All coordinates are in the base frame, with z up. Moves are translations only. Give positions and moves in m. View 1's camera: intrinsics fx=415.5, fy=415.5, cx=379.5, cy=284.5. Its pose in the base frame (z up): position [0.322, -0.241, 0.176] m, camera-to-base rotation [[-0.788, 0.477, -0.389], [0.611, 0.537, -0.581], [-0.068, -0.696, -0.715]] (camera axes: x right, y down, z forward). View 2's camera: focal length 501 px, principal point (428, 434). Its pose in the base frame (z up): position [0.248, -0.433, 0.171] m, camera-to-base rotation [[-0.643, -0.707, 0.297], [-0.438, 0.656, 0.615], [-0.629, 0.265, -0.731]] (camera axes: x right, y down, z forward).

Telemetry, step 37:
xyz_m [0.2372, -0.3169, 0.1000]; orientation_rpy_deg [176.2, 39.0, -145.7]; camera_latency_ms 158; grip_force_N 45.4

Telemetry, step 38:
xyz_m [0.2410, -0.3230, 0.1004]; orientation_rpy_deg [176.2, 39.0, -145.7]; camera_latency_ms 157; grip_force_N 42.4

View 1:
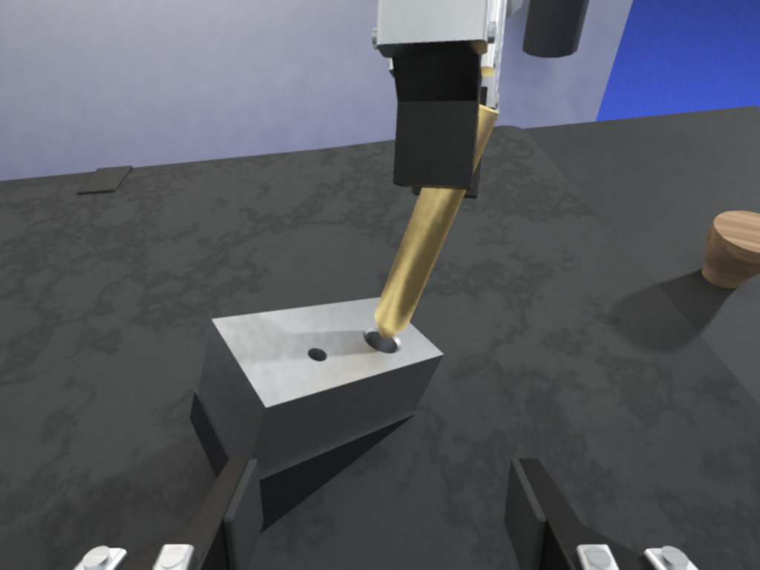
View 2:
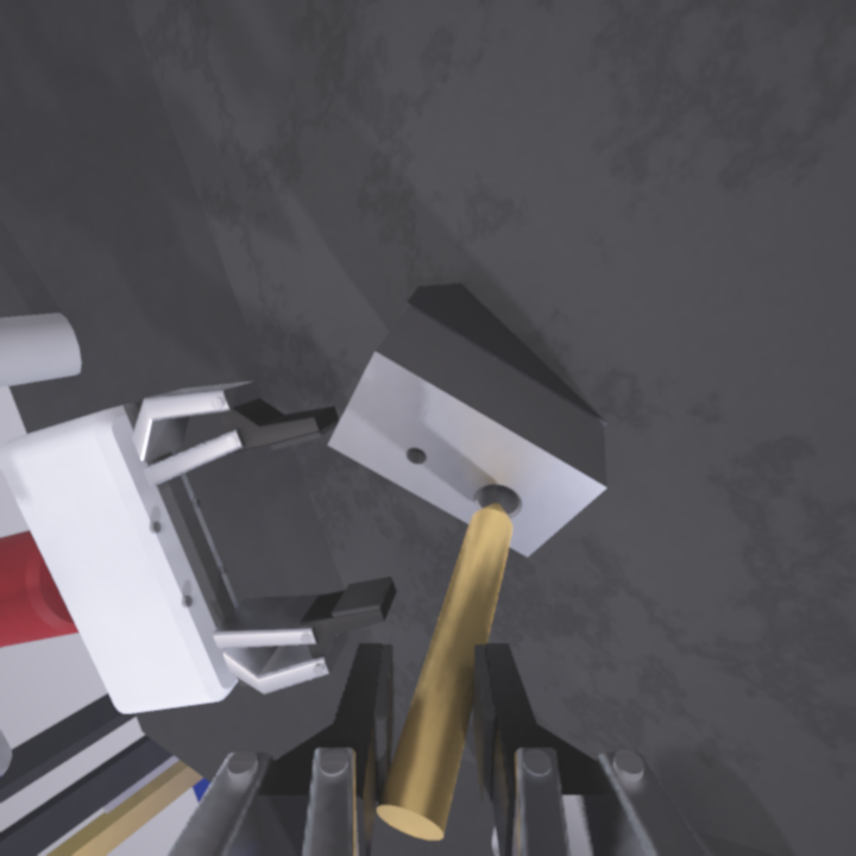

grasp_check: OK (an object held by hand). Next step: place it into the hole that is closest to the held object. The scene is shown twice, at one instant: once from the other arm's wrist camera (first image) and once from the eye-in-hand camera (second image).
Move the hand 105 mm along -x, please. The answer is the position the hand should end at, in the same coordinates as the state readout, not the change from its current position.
[0.1360, -0.3230, 0.1004]
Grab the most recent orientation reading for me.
[176.2, 39.0, -145.7]
